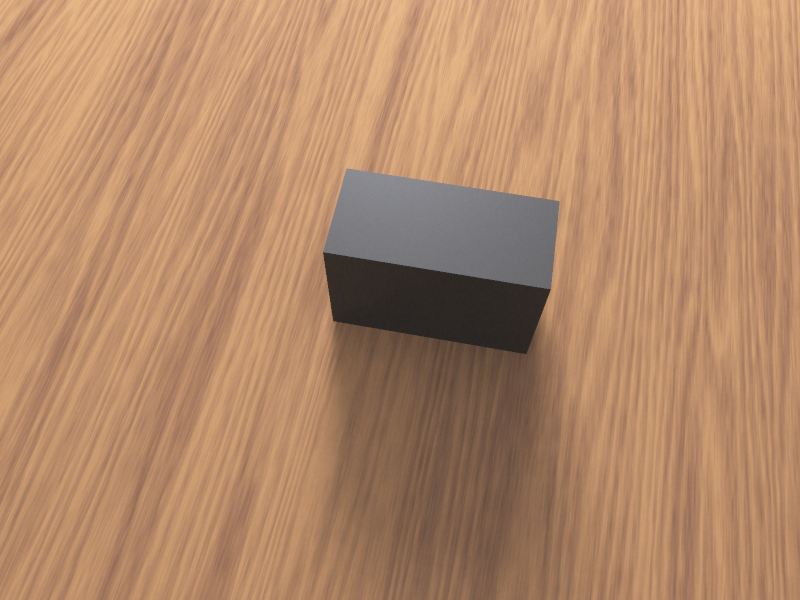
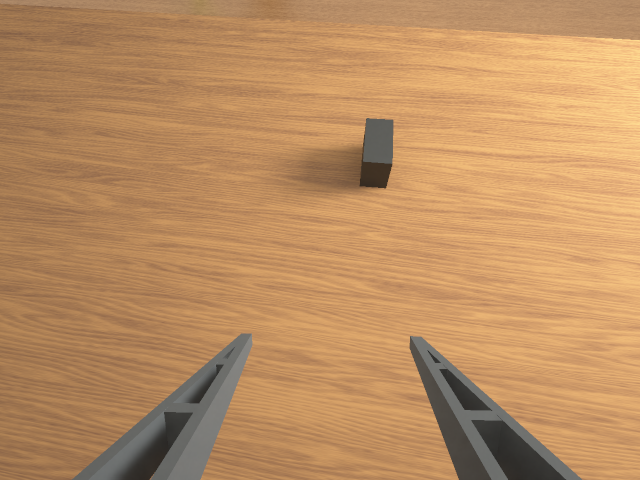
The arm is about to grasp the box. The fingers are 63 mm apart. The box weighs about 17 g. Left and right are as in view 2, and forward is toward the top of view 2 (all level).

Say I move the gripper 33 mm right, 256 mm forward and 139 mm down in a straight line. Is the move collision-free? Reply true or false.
false
